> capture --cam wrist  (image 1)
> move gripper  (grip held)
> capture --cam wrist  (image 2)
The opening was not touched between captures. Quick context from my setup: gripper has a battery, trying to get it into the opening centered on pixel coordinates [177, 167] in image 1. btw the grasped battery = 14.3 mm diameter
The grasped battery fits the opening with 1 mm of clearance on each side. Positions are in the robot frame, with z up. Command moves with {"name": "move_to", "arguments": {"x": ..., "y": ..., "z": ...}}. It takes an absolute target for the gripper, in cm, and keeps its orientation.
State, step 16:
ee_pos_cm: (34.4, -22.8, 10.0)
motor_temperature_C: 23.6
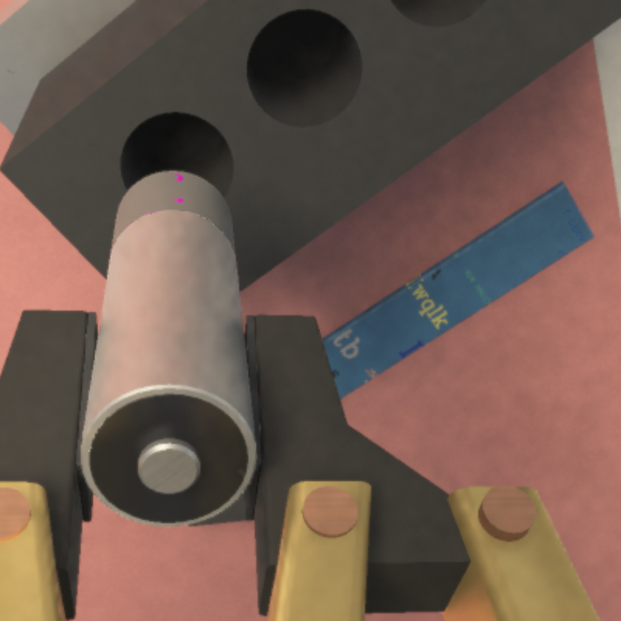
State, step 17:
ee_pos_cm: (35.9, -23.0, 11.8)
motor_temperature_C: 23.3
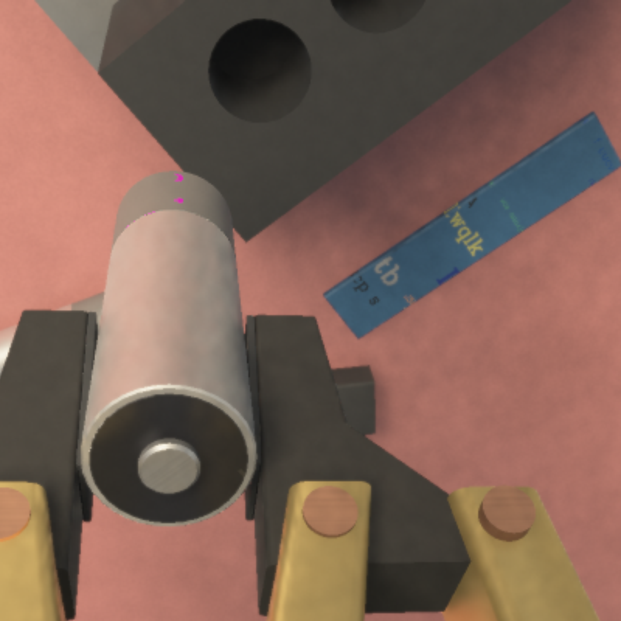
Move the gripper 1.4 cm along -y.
{"name": "move_to", "arguments": {"x": 35.9, "y": -24.4, "z": 11.8}}
